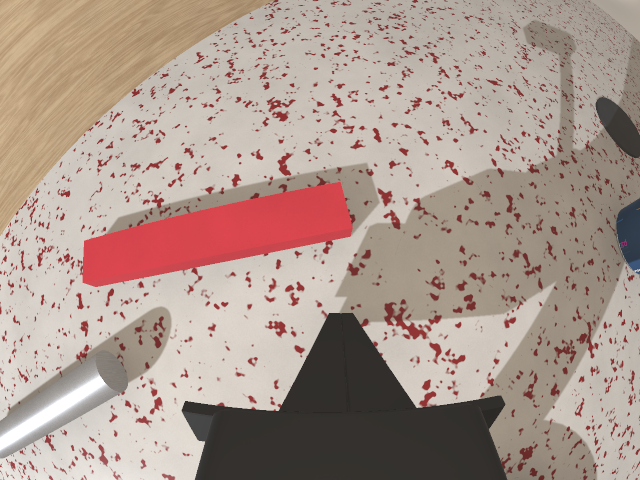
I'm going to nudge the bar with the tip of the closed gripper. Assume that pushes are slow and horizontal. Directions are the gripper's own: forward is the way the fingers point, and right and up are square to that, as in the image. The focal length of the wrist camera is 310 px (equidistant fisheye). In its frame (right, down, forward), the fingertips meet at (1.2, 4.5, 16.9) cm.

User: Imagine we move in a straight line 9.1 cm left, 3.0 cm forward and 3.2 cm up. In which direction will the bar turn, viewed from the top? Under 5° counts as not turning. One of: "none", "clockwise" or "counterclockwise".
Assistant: none

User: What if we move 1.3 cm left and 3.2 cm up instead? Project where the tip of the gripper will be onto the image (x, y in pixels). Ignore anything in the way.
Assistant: (316, 271)
